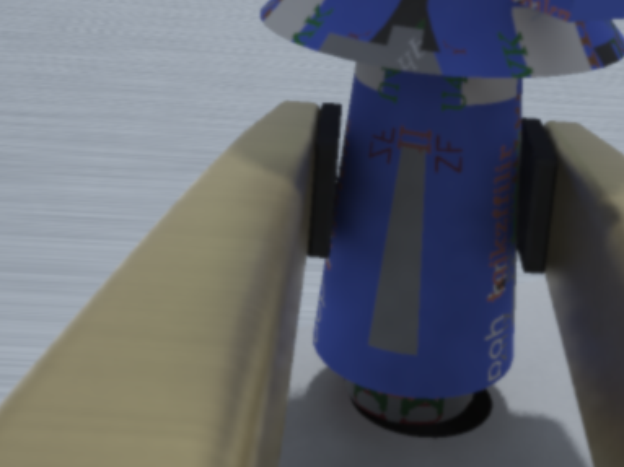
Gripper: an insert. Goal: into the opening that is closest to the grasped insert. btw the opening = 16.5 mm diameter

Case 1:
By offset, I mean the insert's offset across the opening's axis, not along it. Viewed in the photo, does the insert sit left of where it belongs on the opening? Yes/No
Yes
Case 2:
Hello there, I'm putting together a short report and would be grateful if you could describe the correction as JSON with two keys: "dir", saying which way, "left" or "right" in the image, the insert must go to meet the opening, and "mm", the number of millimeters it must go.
{"dir": "right", "mm": 1}
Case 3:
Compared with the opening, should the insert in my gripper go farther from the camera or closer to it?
It should go closer to the camera.
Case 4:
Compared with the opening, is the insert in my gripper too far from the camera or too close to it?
It's too far from the camera.
